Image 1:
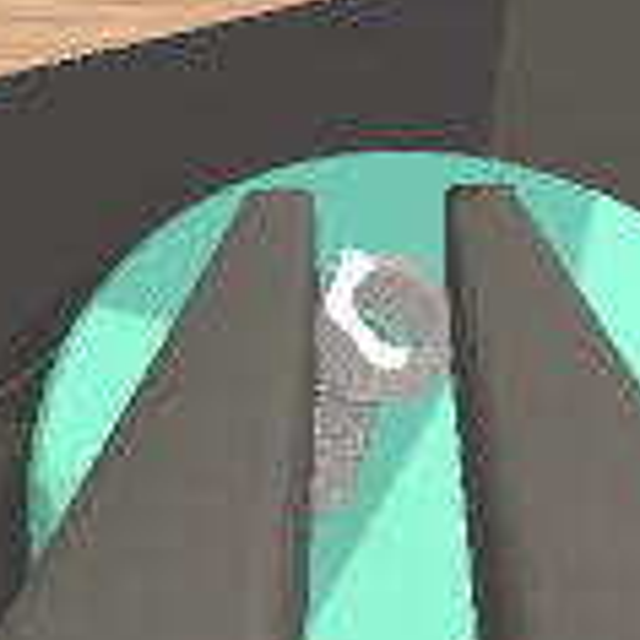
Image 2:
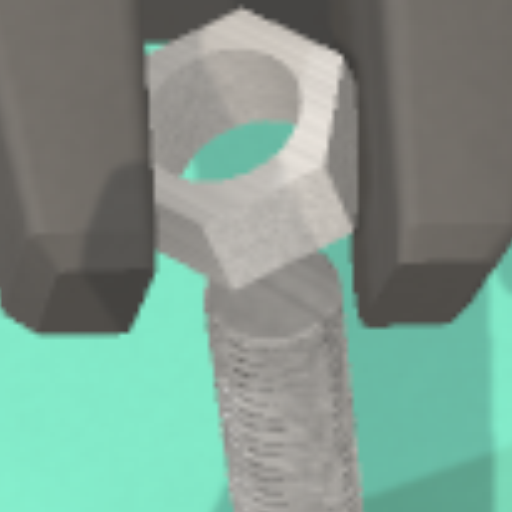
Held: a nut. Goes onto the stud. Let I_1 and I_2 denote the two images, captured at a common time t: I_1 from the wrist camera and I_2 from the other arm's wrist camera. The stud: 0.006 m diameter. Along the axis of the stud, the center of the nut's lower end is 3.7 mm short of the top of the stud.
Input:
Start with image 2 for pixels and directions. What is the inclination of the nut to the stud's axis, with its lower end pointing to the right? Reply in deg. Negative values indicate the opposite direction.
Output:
11
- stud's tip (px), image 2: (271, 288)
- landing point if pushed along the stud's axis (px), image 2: (261, 239)
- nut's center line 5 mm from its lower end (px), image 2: (222, 116)
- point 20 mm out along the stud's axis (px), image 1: (409, 177)

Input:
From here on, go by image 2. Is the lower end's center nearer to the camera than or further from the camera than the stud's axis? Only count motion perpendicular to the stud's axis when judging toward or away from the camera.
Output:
further

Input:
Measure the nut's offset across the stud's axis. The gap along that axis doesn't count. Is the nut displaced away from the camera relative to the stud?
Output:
Yes
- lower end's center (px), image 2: (255, 185)
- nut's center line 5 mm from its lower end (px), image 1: (395, 309)
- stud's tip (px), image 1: (360, 345)
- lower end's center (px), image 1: (370, 347)
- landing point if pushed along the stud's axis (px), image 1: (362, 375)

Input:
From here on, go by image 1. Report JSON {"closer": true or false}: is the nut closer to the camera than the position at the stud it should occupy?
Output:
{"closer": true}

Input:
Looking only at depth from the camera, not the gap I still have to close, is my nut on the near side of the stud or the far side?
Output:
It's on the near side.
